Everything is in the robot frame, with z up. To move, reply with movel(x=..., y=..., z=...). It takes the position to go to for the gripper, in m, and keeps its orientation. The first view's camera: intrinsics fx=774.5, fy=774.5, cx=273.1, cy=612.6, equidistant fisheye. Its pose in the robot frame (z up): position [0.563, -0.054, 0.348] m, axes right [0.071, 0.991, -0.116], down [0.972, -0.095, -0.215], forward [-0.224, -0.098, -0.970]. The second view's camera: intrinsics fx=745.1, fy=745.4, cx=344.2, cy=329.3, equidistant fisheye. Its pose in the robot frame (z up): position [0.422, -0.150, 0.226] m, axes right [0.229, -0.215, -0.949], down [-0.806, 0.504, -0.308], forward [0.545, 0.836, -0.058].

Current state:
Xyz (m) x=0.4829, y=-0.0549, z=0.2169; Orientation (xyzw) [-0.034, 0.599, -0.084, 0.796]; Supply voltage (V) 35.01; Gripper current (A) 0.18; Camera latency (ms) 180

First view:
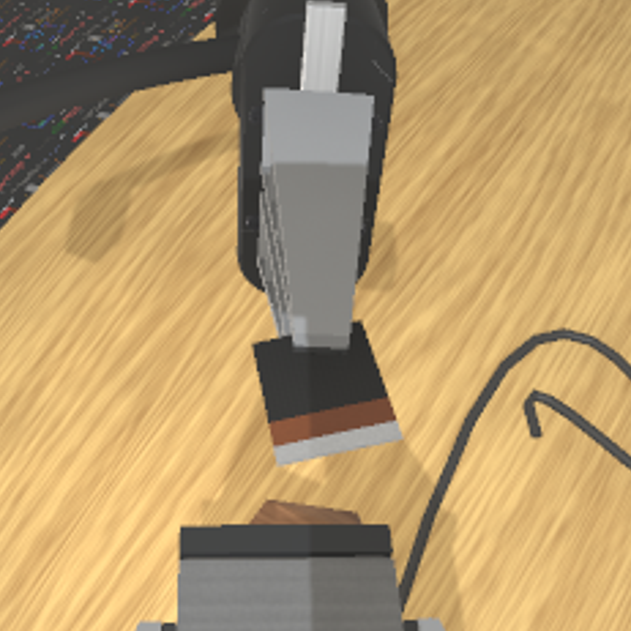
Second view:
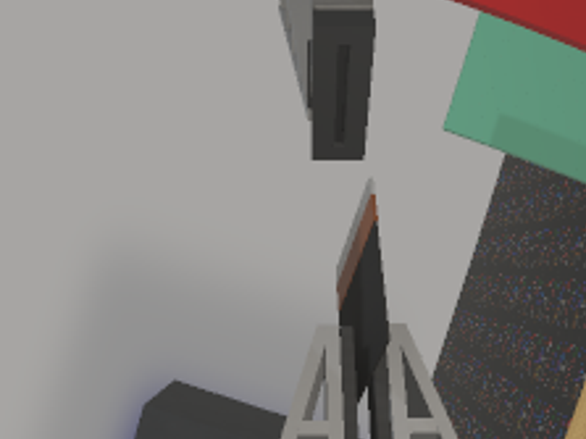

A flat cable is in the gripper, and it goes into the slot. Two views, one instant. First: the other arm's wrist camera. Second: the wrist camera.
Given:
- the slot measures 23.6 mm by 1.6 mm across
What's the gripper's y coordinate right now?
-0.0549 m
